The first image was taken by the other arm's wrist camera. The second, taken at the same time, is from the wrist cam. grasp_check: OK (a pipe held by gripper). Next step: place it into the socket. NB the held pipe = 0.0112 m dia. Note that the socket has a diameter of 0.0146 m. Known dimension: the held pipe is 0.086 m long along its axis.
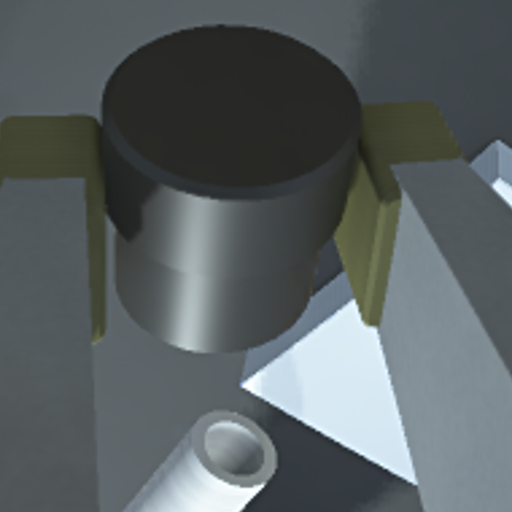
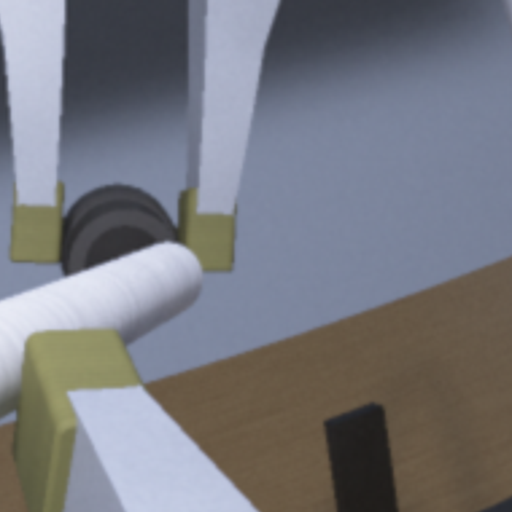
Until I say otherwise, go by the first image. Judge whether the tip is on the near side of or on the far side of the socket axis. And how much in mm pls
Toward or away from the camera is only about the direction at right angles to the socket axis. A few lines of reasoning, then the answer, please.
The first image: tip at [234, 448], socket at [214, 274]
The second image: tip at [168, 278], socket at [124, 265]
Let g be the gap along the axis, d the offset away from the first image's camera, and s the offset to the right in the first image
s ≈ 5.1 mm
In the first image it looks 20.8 mm out along the axis: 0.64 g - 0.76 d + 0.03 s = 20.8
In the second image it looks 4.4 mm out along the axis: 0.22 g + 0.96 d + 0.2 s = 4.4
Solving: g = 28.6 mm, d = -3.0 mm
So: Near side, 3.0 mm

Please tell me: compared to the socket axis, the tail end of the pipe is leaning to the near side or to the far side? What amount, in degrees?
Near side, 8°

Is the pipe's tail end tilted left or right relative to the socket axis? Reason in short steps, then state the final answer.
Tip at [234, 448]
10 mm back along its center line: [197, 491]
If it were straight, that would be at [226, 488]
The difference has a component of 28.7 px left
At about 8.12 px/mm, that's 28.7 / 8.12 = 3.5 mm
Its tail end leans asin(3.5 / 10) = 20° that way, so its tip points right
So: Left

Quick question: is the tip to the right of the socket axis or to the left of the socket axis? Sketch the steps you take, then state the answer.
Tip at [234, 448], socket at [214, 274]
Gap along the axis ≈ 28.6 mm
Pushed straight in, it lands at [261, 301]
Its miss has a component of 50.7 px right
Scale that way ≈ 9.92 px/mm
Offset = 50.7 / 9.92 = 5.1 mm
So: Right
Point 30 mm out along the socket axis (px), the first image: [194, 429]
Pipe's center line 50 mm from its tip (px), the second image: [54, 333]
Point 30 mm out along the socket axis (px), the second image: [139, 304]
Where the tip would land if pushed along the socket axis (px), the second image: [150, 244]
